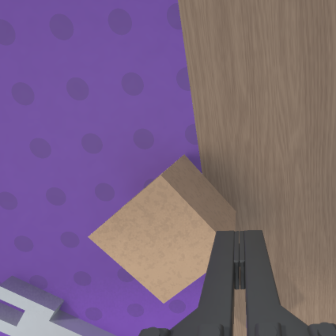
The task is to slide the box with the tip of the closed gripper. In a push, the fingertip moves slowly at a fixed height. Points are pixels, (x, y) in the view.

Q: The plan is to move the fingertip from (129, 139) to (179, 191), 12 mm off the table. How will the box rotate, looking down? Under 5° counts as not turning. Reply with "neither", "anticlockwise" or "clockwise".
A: clockwise
